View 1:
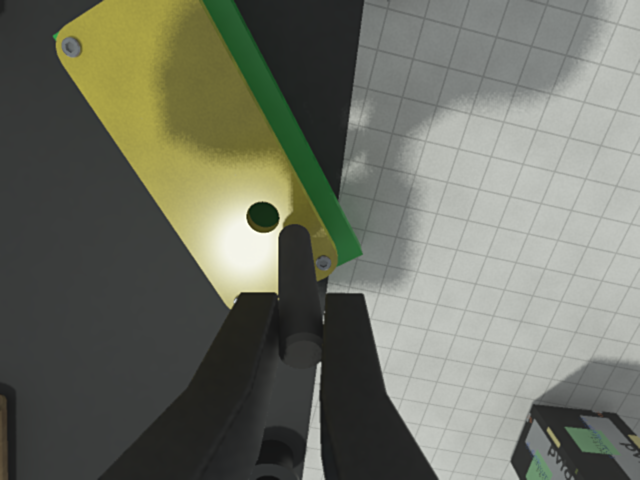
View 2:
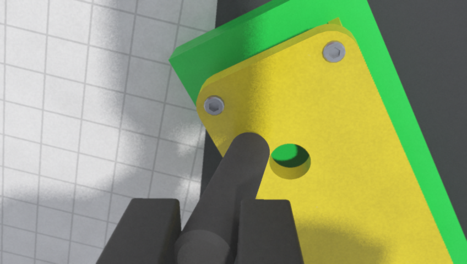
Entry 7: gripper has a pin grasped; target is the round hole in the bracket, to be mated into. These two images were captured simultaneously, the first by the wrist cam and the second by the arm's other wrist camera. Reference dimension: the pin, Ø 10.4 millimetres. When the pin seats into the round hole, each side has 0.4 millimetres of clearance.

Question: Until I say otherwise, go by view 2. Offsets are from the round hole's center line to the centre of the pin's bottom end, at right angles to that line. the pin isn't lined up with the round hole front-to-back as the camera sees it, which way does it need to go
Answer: back, away from the camera

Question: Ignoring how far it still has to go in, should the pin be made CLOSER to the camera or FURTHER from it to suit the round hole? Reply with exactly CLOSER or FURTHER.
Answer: FURTHER

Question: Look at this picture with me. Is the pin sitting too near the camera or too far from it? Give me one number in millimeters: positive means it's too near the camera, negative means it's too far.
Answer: +4.9 mm

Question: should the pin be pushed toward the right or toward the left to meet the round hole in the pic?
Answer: toward the right

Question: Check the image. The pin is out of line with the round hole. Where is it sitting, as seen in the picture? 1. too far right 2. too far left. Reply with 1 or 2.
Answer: 2

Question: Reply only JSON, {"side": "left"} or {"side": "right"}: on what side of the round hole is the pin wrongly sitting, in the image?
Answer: {"side": "left"}

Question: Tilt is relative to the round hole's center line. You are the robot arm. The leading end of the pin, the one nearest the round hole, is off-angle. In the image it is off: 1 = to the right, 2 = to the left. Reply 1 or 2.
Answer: 1

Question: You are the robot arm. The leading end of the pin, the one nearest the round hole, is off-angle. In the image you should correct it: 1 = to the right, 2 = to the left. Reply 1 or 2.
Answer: 2

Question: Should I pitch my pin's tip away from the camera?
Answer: No.
